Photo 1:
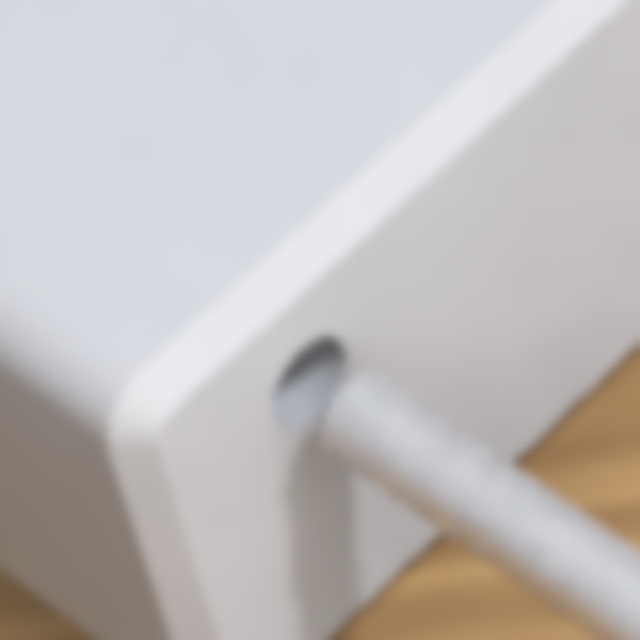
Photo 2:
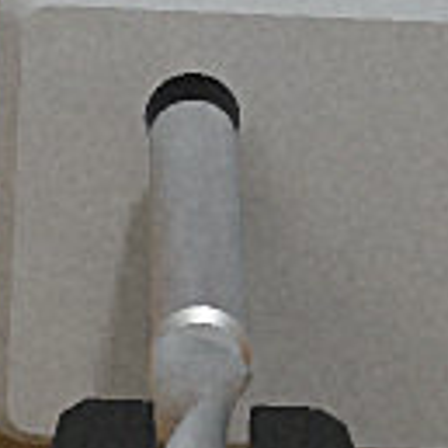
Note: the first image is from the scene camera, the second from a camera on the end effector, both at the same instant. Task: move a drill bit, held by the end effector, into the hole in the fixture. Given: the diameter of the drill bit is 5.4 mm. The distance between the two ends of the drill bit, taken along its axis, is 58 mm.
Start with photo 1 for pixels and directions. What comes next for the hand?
It's lined up and straight, so push it straight in.
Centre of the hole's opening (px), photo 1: (309, 382)
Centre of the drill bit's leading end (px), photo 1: (346, 407)
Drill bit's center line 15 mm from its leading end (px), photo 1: (540, 541)
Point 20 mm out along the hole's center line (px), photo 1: (566, 560)
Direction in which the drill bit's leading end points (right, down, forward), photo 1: [-0.77, -0.55, 0.33]
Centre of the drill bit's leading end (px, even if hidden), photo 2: (192, 136)
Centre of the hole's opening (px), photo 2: (192, 117)
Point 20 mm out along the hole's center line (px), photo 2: (197, 275)
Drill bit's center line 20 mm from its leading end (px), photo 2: (197, 301)
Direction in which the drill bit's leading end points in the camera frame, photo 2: [-0.01, -0.23, 0.97]
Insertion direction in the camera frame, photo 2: [-0.01, -0.23, 0.97]
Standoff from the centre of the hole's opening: 3 mm
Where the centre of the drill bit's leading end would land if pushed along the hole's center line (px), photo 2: (191, 114)
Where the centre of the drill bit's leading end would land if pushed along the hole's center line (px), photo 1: (308, 380)
